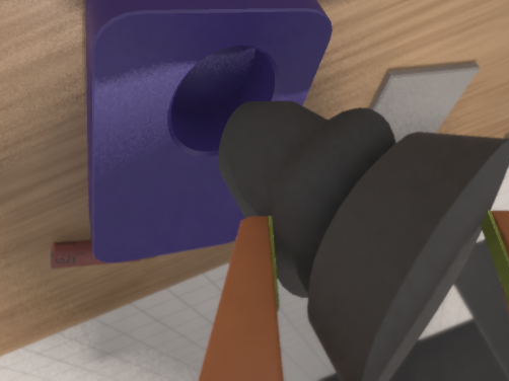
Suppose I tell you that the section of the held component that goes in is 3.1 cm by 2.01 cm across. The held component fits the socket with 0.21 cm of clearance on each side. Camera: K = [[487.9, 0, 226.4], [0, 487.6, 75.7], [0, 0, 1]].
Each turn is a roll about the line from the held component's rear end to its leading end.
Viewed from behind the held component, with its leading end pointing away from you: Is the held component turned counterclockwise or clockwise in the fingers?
Counterclockwise
